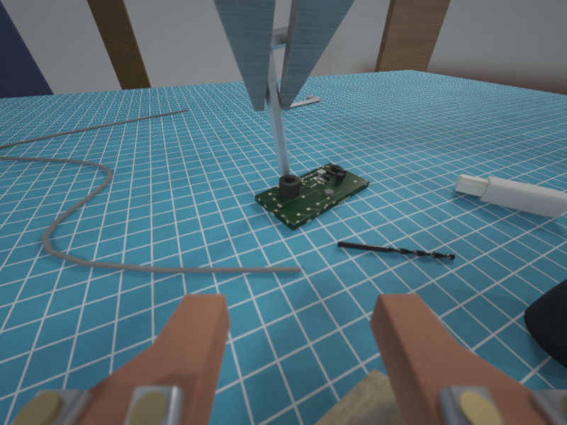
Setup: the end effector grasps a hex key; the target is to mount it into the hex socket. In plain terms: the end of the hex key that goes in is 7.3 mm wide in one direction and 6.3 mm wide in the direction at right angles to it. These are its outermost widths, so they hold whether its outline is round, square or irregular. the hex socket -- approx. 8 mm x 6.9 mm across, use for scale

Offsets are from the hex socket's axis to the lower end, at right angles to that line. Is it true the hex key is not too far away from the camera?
No
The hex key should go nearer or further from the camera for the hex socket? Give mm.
Nearer, 5.2 mm.
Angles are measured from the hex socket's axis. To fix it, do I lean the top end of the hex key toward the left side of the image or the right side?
Right side
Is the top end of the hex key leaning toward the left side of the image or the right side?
Left side
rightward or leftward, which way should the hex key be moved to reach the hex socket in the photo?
rightward
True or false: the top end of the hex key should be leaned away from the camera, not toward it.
True
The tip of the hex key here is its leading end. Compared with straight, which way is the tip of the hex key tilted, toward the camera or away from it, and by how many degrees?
Away from the camera, 4°
